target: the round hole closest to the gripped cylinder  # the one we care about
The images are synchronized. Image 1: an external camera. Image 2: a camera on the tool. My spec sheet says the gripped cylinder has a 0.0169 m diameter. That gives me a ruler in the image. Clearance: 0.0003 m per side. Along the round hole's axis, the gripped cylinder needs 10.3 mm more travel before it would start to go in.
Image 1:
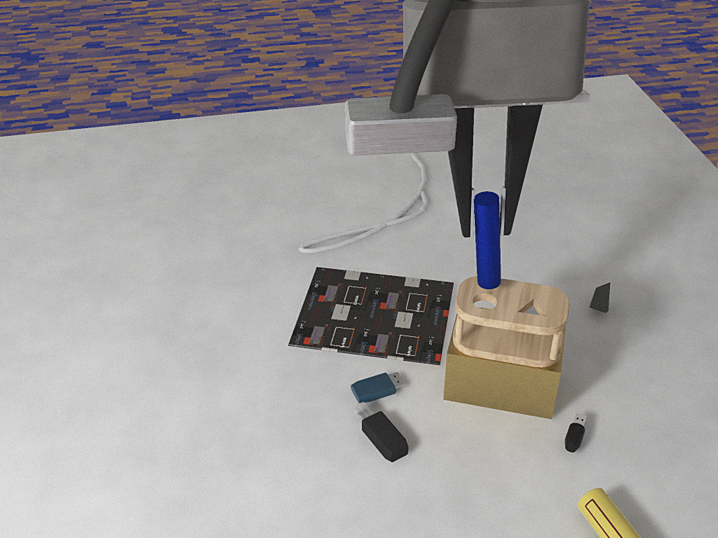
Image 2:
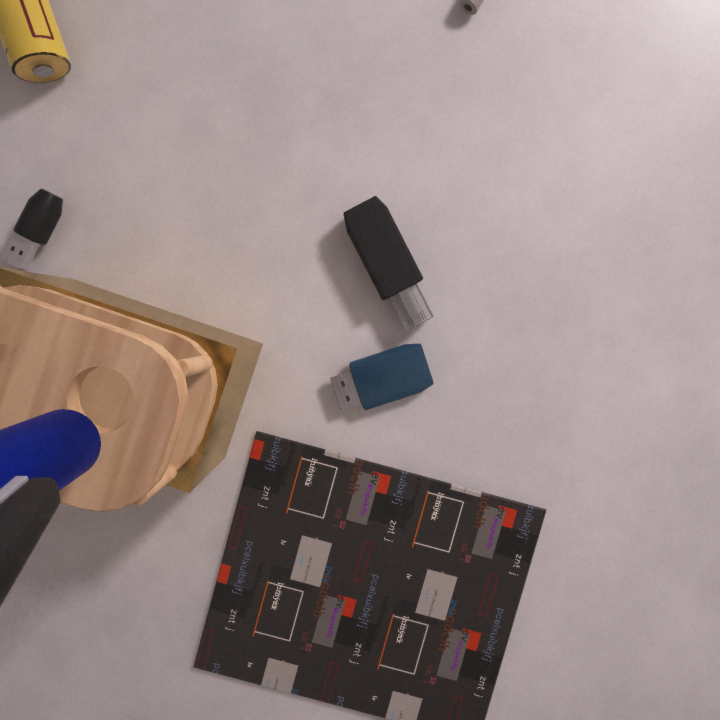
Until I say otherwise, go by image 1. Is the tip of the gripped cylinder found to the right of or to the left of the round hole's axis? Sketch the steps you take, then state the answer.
Tip at [489, 281], round hole at [484, 301]
Gap along the axis ≈ 10.3 mm
Pushed straight in, it lands at [488, 292]
Its miss has a component of 2.2 px to the right
Scale that way ≈ 1.4 px/mm
Offset = 2.2 / 1.4 = 1.6 mm
=> right
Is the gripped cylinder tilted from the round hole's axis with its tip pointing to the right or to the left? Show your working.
Tip at [489, 281]
50 mm back along its center line: [487, 225]
If it were straight, that would be at [495, 225]
The difference has a component of 8.0 px to the left
At about 1.48 px/mm, that's 8.0 / 1.48 = 5.4 mm
Its rear end leans asin(5.4 / 50) = 6° that way, so its tip points to the right
=> right
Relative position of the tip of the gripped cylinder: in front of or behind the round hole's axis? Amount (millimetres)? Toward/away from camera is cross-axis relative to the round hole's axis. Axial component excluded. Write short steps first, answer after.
Image 1: tip at [489, 281], round hole at [484, 301]
Image 2: tip at [64, 444], round hole at [100, 399]
Let g be the gap along the axis, d the offset away from image 1's camera, and s the offset to the right in image 1
s ≈ 1.6 mm
In image 1 it looks 14.3 mm out along the axis: 0.76 g + 0.65 d = 14.3
In image 2 it looks 7.8 mm across the axis (down is positive): 0.86 d - 0.51 s = 7.8
Solving: g = 10.2 mm, d = 10.0 mm
=> behind, 10.0 mm
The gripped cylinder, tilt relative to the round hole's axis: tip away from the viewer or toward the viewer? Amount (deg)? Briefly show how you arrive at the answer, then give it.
If it were straight, the gripped cylinder would be seen about 51° from end-on
It's seen about 50° from end-on
Its rear end leans 51 - 50 = 1° toward the viewer, so its tip points away from the viewer
=> away, 1 degree
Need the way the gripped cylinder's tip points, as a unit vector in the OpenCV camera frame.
[0.12, 0.77, 0.62]
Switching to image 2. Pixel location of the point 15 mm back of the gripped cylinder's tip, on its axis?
[35, 459]
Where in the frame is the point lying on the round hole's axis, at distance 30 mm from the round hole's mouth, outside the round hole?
[32, 419]
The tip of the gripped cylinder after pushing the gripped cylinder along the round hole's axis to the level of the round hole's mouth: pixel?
[85, 435]
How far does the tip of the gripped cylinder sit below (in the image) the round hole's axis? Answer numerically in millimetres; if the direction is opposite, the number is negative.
7.4
